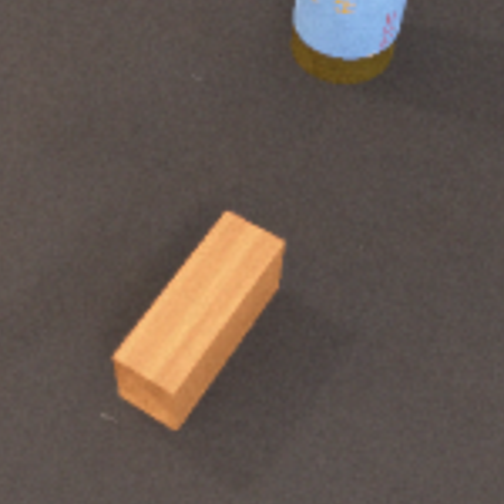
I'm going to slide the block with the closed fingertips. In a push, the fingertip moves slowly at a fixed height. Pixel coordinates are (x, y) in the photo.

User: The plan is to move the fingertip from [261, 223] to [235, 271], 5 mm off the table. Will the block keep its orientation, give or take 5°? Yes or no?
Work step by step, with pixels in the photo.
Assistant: In the photo, it goes mostly down.
The center of mass is at [201, 319]. Projected to the push's height, it's at [202, 333].
The push's line passes through the center of mass.
Pushing down, through the center of mass, slides it with almost no turn.
Answer: Yes
